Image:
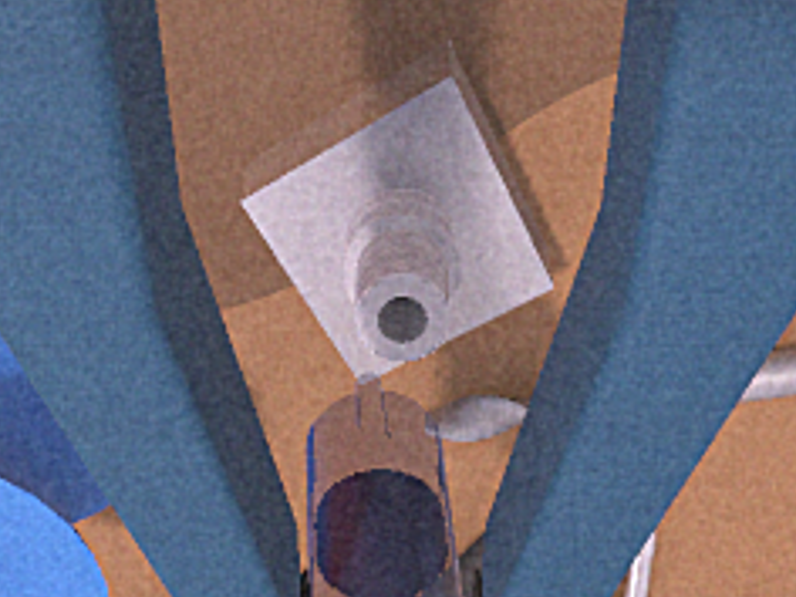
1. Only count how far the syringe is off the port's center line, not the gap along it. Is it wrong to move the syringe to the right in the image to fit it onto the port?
No
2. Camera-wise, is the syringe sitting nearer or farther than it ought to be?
farther
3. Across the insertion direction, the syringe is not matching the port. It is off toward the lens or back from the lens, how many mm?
Back from the lens, 3 mm.
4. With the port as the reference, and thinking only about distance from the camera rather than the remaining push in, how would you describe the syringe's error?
Further from the camera than the target
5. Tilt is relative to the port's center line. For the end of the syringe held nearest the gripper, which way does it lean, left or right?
right
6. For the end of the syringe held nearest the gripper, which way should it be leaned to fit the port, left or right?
left
